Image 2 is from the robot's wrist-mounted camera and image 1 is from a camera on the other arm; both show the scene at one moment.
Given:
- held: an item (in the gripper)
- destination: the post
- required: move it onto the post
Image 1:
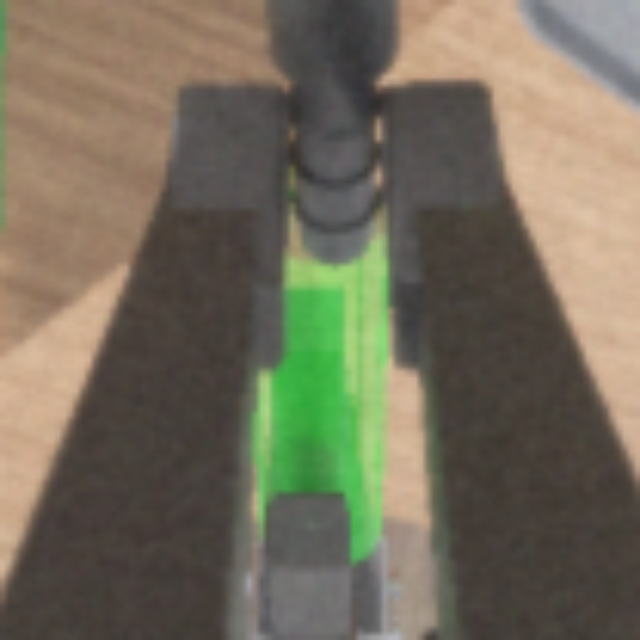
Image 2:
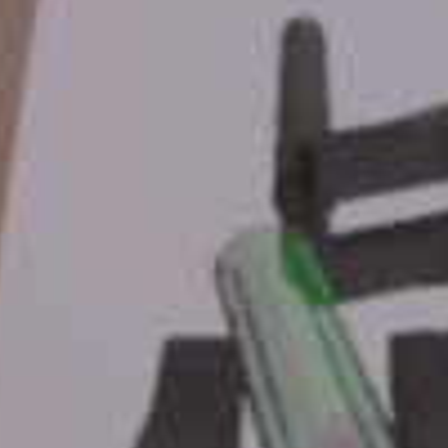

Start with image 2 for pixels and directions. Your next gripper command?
Swing the item's rear end 10° to the left, pivoting on its leading end. Move the item 0.0057 m to the right and 0.0015 m further from the camera. Then slide it straight on.
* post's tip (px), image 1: (336, 237)
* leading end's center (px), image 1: (316, 206)
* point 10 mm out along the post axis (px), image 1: (337, 296)
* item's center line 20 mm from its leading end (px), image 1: (318, 345)
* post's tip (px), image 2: (305, 271)
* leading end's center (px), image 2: (263, 269)
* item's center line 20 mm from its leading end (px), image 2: (287, 335)
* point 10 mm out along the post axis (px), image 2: (306, 302)
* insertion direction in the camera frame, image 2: [-0.04, -0.29, 0.96]
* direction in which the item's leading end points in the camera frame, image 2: [-0.21, -0.27, 0.94]
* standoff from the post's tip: 0.0031 m
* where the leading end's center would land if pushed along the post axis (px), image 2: (264, 260)
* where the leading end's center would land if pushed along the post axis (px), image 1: (316, 187)
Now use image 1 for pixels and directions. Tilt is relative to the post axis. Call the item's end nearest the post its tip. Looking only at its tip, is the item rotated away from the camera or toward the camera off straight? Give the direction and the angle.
Away from the camera, 10°
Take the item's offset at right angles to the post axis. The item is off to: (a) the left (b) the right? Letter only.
a
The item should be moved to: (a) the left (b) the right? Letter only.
b
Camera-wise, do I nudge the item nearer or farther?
nearer
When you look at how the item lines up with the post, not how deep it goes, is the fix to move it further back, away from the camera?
No
